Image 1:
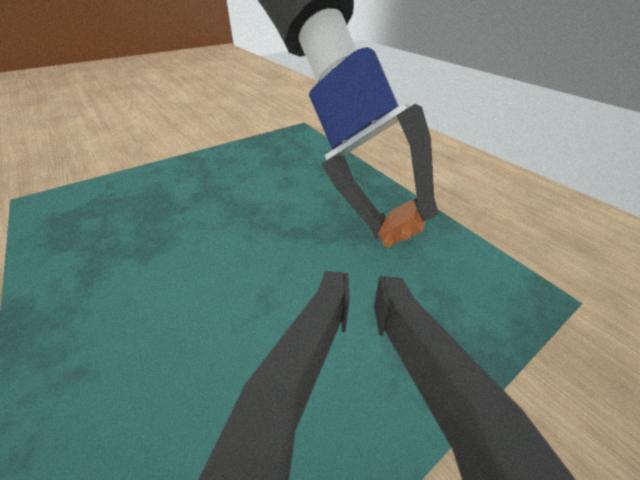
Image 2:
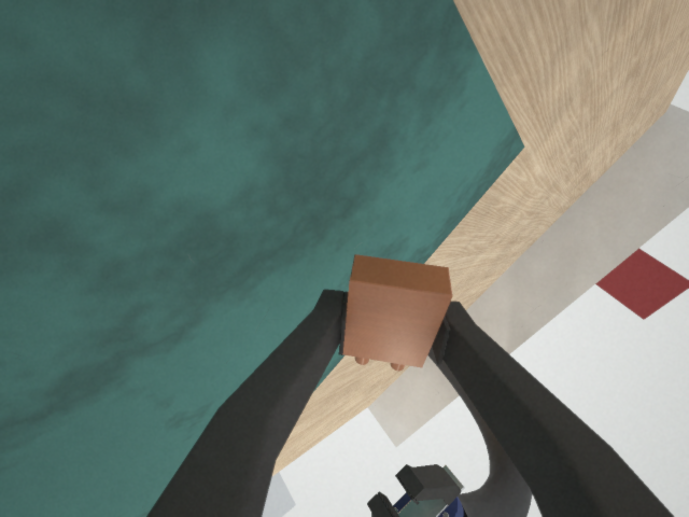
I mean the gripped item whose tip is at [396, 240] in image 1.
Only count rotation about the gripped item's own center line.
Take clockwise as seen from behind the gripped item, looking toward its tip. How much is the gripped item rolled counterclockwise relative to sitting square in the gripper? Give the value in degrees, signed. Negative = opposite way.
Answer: -4.3
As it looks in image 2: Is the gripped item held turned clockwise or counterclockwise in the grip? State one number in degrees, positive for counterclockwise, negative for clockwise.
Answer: -4.3
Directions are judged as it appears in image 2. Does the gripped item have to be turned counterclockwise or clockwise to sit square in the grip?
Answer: Counterclockwise
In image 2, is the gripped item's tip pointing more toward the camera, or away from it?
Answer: Away
